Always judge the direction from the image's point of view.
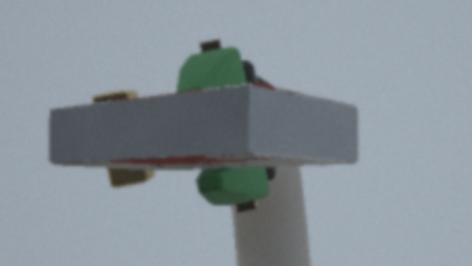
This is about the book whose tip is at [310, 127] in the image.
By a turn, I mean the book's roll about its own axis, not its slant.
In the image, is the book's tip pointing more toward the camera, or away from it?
Toward

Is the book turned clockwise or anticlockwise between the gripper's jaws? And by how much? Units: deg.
14 degrees clockwise
